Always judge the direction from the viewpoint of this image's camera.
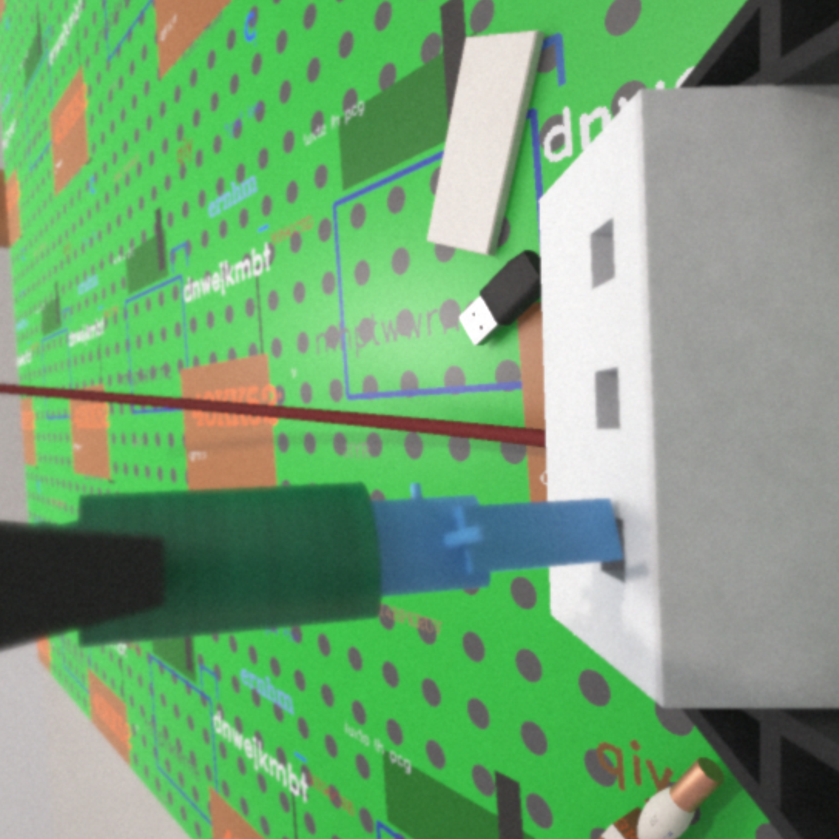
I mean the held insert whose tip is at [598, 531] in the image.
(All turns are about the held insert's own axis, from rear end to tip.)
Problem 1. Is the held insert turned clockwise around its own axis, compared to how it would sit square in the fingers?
No
